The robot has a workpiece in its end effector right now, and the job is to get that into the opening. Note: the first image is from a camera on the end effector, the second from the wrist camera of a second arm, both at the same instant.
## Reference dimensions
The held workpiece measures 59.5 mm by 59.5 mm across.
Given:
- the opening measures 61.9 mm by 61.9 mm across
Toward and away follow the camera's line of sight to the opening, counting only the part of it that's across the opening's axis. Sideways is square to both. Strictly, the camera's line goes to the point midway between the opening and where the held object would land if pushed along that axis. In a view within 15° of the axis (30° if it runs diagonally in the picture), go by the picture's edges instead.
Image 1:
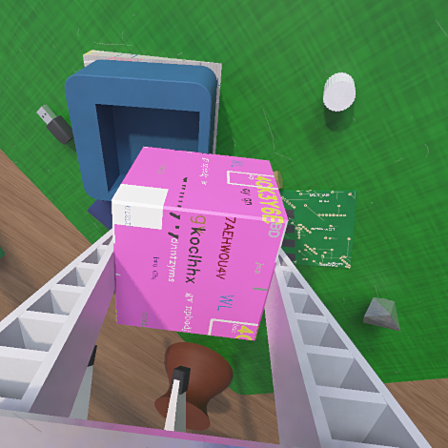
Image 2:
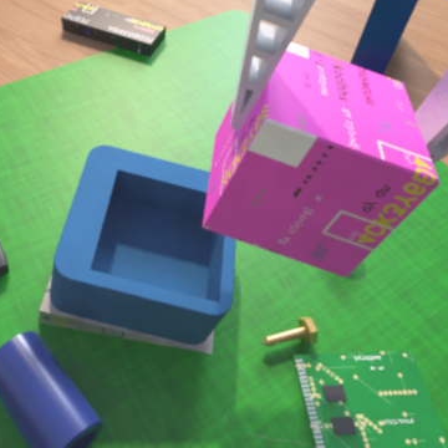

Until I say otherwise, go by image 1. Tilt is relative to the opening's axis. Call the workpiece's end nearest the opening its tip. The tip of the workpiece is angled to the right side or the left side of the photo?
It is angled to the left side.
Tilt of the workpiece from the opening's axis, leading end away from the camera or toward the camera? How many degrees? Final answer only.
Away, 7°
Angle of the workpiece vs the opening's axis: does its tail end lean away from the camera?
No
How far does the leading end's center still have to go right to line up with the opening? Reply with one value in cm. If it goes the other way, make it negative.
-3.71
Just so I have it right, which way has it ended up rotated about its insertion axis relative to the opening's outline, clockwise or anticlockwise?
Clockwise
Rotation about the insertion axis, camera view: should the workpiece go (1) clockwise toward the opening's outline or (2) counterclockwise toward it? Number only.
2
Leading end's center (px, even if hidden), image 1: (199, 207)
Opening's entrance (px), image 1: (149, 156)
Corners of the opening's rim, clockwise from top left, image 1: (95, 103), (199, 111), (196, 202), (108, 193)
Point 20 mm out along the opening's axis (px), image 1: (141, 171)
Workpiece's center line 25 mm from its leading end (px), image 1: (196, 233)
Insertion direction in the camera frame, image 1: [0.15, -0.61, 0.78]
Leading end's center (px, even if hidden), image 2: (273, 200)
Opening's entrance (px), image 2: (164, 230)
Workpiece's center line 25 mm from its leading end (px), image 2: (300, 160)
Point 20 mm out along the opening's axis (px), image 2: (173, 208)
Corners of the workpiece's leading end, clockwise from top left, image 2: (216, 137), (329, 177), (342, 276), (203, 228)
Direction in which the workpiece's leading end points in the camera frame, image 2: [-0.27, 0.70, 0.66]
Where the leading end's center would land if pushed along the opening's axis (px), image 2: (237, 253)
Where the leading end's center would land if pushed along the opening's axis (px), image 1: (209, 165)
